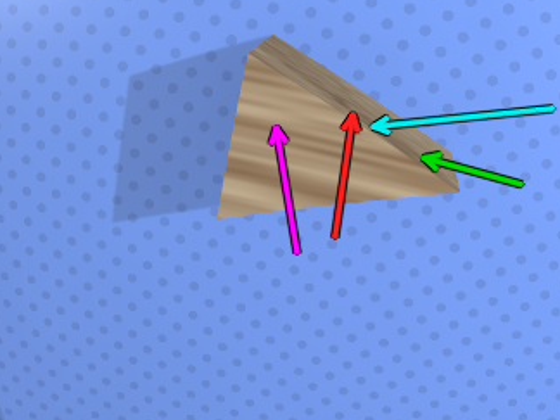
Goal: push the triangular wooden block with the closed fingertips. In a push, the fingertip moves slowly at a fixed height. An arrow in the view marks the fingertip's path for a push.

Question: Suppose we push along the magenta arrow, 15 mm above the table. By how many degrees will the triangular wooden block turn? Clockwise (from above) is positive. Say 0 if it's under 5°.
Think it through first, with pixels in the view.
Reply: The push goes from (297, 252) to (276, 128).
In the view, it goes mostly up.
The center of mass is at (315, 136). Projected to the push's height, it's at (318, 131).
The push's line passes left of the center of mass.
Pushing up, left of the center of mass, turns it clockwise.
Answer: 36
